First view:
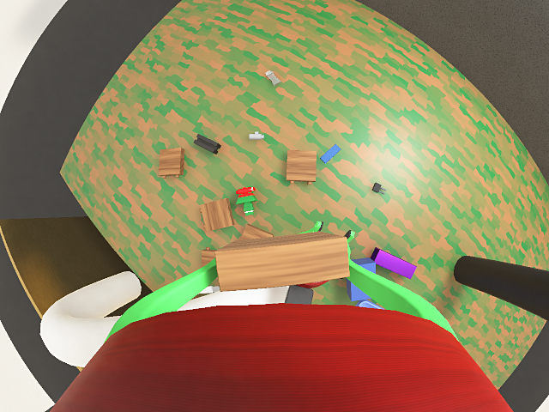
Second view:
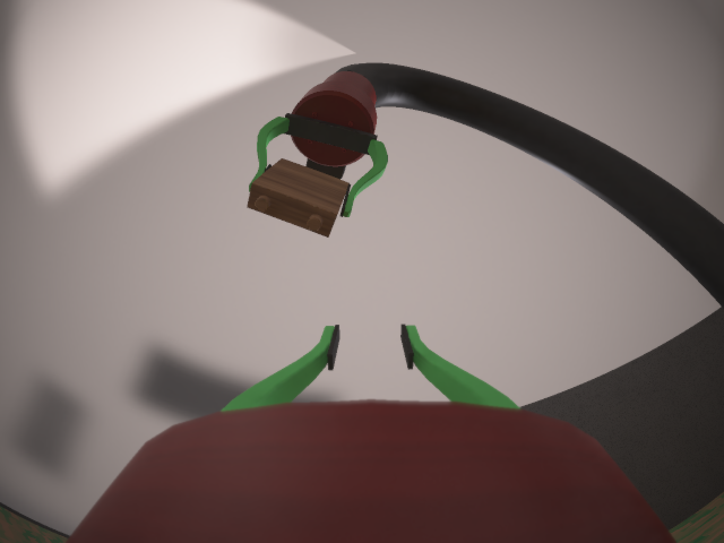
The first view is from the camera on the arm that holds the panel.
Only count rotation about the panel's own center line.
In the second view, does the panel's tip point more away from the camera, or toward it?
Toward
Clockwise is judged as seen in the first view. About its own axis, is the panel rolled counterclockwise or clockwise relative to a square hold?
Counterclockwise
